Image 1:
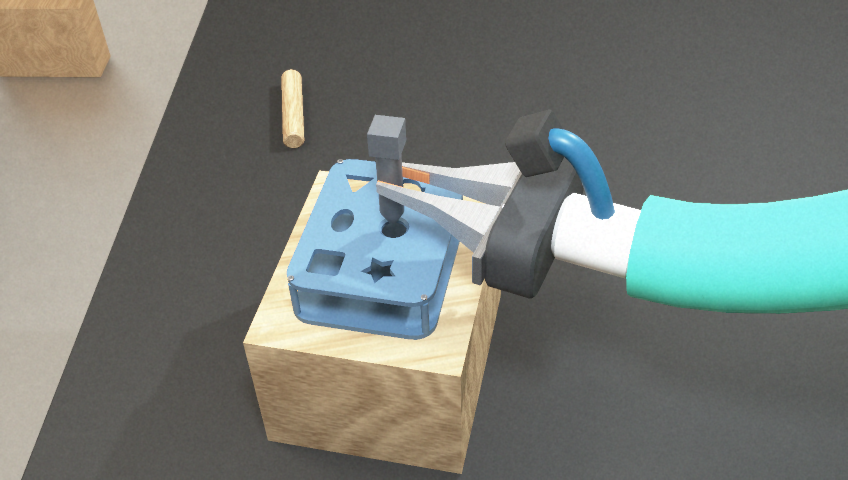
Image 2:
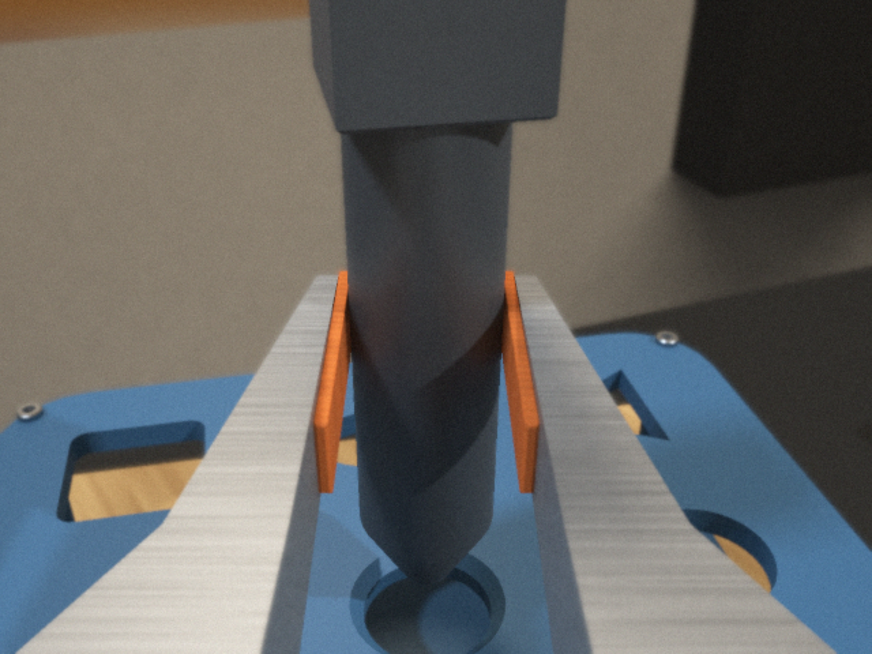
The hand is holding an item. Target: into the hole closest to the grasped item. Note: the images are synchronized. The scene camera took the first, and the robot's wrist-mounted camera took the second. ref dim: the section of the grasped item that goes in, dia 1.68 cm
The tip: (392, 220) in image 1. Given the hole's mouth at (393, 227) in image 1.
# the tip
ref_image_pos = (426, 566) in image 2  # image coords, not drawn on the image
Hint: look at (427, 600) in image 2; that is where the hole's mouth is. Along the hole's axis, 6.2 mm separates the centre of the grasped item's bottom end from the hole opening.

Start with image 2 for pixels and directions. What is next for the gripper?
It's lined up and straight, so slide it straight in.
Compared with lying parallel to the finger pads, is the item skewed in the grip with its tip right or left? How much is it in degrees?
0.0°
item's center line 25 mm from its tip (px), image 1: (391, 193)
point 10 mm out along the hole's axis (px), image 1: (393, 216)
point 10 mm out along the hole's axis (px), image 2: (427, 546)
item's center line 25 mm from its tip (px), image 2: (426, 414)
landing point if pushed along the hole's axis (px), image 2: (426, 599)
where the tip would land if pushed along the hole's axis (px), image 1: (393, 227)
